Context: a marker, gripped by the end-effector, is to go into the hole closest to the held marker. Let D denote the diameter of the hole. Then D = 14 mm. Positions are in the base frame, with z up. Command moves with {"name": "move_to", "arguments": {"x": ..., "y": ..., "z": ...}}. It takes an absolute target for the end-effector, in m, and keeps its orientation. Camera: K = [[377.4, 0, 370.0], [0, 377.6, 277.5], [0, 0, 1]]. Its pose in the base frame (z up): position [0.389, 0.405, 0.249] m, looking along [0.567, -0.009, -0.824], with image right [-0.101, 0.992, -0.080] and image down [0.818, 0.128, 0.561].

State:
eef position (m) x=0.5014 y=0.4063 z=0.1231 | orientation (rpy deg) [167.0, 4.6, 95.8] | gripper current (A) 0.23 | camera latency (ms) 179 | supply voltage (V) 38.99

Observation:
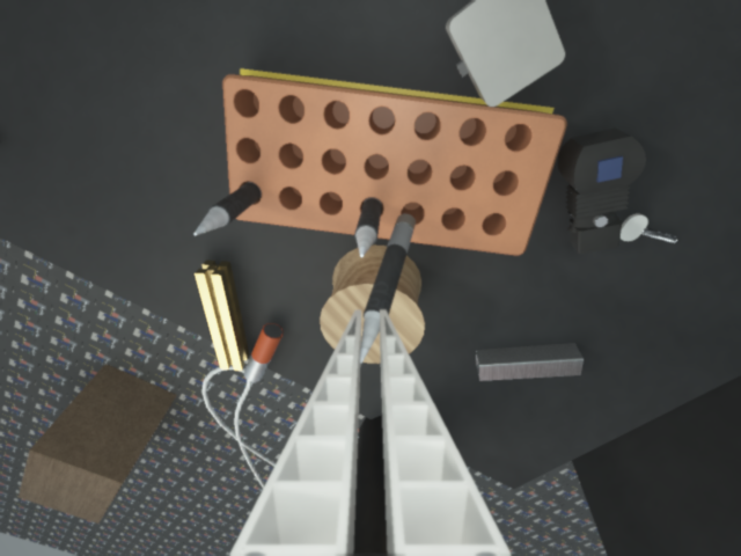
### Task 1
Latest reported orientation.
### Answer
[167.0, 4.6, 95.8]
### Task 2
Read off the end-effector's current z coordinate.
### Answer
0.1231
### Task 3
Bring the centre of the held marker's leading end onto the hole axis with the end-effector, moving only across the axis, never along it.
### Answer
{"name": "move_to", "arguments": {"x": 0.4977, "y": 0.4095, "z": 0.1227}}
